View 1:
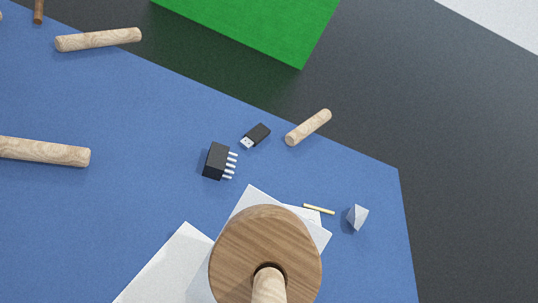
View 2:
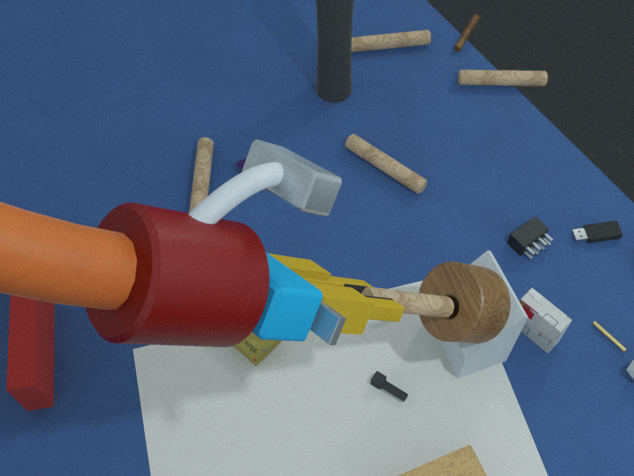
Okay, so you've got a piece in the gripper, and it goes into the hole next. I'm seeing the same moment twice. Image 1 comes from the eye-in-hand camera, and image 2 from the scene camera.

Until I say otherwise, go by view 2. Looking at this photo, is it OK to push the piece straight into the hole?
Yes. It's lined up and straight, so slide it straight in.

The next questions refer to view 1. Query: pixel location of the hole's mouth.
(268,279)

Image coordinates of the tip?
(268,281)

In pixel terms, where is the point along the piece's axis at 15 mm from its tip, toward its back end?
(268,292)

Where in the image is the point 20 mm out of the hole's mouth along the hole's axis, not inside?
(268,295)

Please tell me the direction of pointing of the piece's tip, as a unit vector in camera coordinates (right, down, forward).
[0.00, 0.00, 1.00]

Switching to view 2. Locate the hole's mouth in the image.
(448,307)

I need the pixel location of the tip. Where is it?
(446,307)

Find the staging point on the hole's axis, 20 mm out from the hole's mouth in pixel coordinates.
(433,305)

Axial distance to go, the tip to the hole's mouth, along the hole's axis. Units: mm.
2.3 mm

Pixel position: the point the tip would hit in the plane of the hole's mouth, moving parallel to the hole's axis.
(448,307)

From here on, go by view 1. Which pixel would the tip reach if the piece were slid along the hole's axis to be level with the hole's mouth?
(268,279)
